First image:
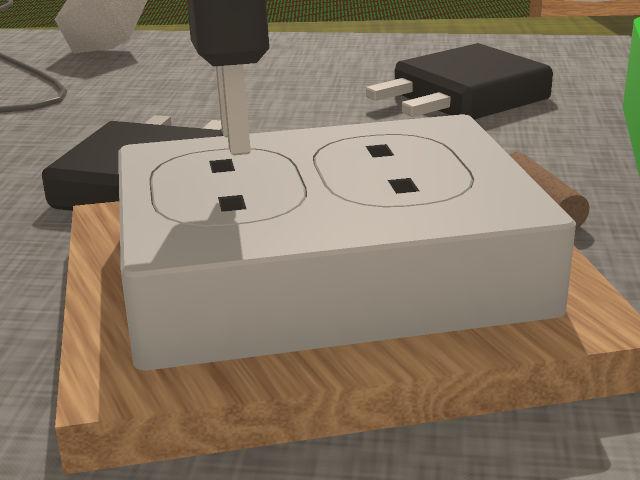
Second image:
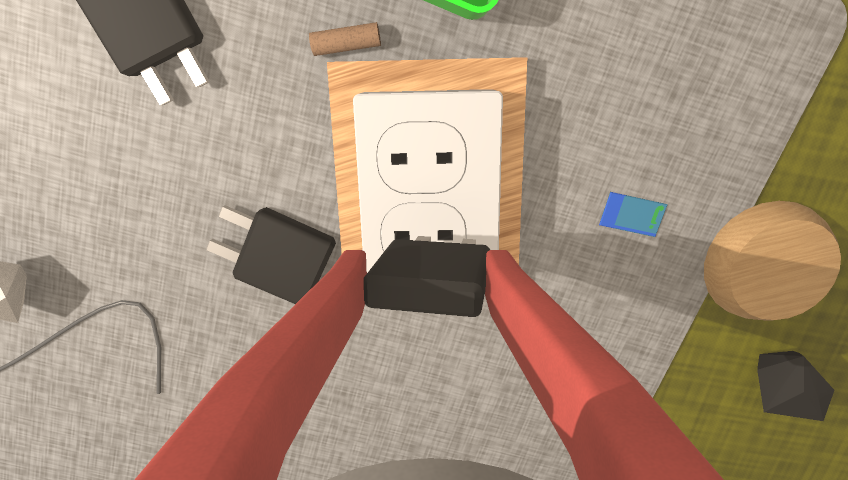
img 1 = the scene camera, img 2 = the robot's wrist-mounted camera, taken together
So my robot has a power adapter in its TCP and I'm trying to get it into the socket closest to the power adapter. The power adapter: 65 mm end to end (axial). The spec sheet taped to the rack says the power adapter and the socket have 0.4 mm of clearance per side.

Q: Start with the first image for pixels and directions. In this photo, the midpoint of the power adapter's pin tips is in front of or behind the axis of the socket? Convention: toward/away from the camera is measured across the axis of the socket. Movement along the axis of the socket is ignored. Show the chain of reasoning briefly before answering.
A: The first image: tip at (235, 143), socket at (226, 183)
The second image: tip at (446, 241), socket at (423, 235)
Let g be the gap along the axis, d the offset away from the first image's camera, and s the offset to the right in the first image
s ≈ 2.6 mm
In the first image it looks 8.6 mm out along the axis: 0.92 g + 0.4 d = 8.6
In the second image it looks 11.3 mm across the axis (right is positive): -1.0 d + 0.06 s = 11.3
Solving: g = 14.2 mm, d = -11.1 mm
So: in front
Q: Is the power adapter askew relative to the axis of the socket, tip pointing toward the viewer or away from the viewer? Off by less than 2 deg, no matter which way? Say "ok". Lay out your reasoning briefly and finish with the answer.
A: If it were straight, the power adapter would be seen about 69° from end-on
It's seen about 80° from end-on
Its rear end leans 80 - 69 = 11° away from the viewer, so its tip points toward the viewer
So: toward
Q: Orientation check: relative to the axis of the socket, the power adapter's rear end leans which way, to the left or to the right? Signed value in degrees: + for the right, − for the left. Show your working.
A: Tip at (235, 143)
20 mm back along its center line: (227, 49)
If it were straight, that would be at (229, 52)
The difference has a component of 1.9 px to the left
At about 4.81 px/mm, that's 1.9 / 4.81 = 0.4 mm
Its rear end leans asin(0.4 / 20) = 1° that way, so its tip points to the right
So: -1
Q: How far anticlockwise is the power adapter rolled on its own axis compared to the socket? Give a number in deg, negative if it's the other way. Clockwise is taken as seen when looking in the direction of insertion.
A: -1
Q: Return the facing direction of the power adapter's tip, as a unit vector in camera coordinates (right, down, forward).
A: [0.06, 0.96, 0.28]
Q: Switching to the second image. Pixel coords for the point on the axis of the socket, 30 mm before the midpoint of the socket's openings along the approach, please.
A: (423, 256)
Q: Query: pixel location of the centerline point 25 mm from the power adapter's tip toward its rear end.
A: (438, 259)
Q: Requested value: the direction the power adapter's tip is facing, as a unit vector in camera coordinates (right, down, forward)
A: [0.19, -0.32, 0.93]
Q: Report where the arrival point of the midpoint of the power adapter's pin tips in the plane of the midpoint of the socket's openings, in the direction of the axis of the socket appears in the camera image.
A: (445, 232)
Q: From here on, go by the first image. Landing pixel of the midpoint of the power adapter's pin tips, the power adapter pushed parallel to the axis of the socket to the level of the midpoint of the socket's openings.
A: (239, 203)
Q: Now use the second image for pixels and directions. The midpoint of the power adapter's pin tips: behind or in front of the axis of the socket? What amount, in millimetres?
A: 1.1 mm in front
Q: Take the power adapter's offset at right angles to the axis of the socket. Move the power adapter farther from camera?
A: Yes
